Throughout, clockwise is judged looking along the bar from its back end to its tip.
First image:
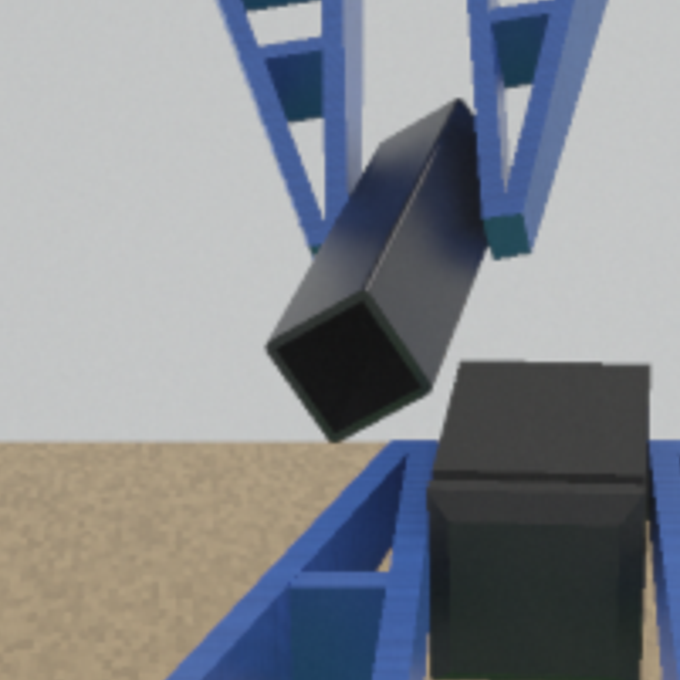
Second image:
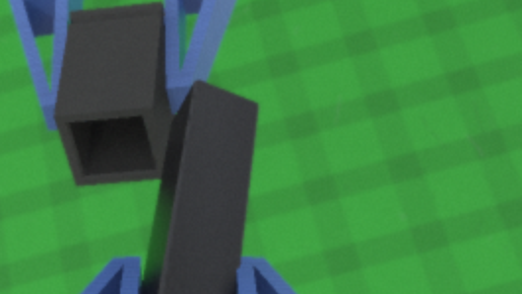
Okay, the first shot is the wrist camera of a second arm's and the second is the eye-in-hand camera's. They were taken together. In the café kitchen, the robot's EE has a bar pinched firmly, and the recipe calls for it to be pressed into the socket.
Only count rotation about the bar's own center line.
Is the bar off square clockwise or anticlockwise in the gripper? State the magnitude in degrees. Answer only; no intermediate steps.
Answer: clockwise, 23°
